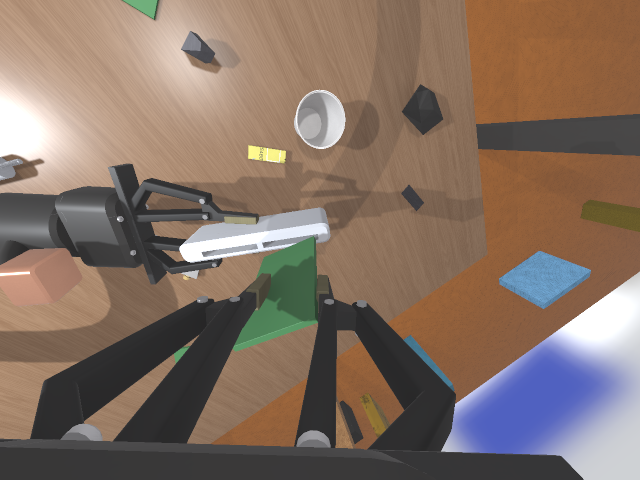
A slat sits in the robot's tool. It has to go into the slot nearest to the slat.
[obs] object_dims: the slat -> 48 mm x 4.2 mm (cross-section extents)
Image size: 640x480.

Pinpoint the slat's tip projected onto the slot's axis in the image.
(289, 245)

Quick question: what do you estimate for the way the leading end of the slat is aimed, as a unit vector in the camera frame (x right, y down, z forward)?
[-0.03, -0.46, 0.88]

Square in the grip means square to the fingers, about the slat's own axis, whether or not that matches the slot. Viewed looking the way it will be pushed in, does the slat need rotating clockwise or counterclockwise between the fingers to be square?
clockwise

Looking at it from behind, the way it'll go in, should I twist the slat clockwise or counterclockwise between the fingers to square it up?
clockwise

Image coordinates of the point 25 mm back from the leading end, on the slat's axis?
(286, 265)

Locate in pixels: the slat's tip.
(289, 248)

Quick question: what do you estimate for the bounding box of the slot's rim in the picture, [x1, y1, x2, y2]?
[262, 233, 318, 248]

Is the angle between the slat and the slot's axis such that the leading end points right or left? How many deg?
1° right

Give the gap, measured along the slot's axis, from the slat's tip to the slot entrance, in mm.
7.7

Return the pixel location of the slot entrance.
(290, 241)

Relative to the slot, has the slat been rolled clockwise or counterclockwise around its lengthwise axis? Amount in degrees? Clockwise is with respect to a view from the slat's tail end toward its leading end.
17° counterclockwise

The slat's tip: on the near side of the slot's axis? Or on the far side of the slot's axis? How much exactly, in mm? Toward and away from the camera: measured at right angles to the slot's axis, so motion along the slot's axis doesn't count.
3.3 mm to the far side

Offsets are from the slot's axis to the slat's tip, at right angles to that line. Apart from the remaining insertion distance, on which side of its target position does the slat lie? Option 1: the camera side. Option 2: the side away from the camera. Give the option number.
2

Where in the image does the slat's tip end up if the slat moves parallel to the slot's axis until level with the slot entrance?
(290, 244)

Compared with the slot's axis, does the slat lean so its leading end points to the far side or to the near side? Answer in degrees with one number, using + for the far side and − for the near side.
-1
